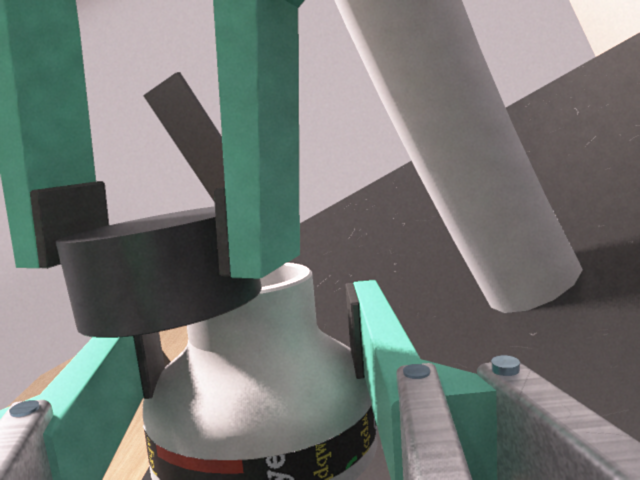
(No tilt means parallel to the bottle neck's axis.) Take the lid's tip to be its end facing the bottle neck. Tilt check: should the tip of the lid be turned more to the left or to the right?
left
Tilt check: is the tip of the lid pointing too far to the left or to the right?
right
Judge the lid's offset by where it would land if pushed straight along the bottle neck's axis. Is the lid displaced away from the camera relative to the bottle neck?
No
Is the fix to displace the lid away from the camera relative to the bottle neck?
Yes
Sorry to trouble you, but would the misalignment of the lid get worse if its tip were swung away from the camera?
No
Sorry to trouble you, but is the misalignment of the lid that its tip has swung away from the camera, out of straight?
No
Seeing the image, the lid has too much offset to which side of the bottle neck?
The left
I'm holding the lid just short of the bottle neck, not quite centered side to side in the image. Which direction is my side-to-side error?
Leftward.
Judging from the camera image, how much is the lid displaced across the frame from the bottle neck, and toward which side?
17.6 mm toward the left
